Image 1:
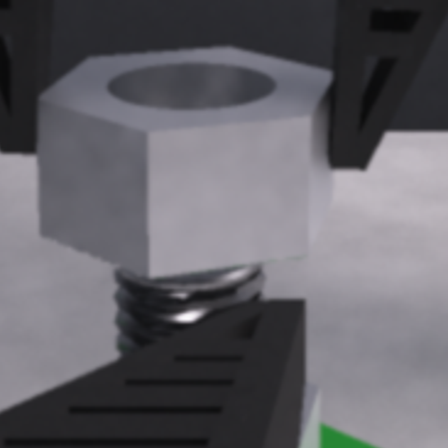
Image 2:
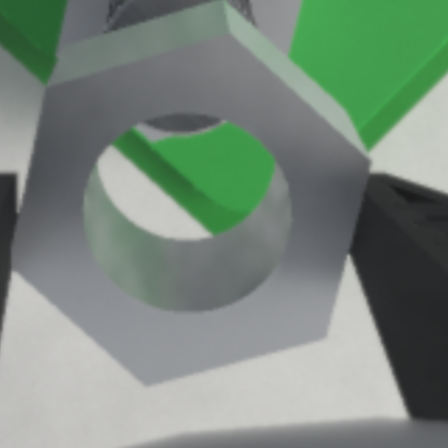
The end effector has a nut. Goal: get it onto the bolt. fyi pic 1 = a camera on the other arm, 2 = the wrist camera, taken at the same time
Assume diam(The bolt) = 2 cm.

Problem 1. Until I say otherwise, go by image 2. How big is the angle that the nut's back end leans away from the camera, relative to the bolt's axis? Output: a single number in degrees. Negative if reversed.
0
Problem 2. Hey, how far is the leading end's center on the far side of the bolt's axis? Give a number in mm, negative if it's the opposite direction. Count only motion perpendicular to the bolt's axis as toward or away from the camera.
+9
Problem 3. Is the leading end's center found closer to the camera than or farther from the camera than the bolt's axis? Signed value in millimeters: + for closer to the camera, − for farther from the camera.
-9
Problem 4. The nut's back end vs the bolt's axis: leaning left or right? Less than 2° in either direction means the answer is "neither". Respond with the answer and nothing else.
neither
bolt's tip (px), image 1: (190, 250)
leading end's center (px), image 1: (192, 218)
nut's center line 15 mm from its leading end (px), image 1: (192, 100)
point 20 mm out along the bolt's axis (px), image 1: (190, 103)
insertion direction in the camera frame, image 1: [-0.03, 0.98, 0.21]
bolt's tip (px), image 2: (180, 59)
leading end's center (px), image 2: (185, 154)
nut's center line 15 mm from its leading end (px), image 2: (186, 206)
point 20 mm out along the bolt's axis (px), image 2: (180, 109)
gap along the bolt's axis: 8 mm
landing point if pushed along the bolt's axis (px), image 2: (185, 131)
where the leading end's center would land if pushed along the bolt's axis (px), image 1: (192, 279)
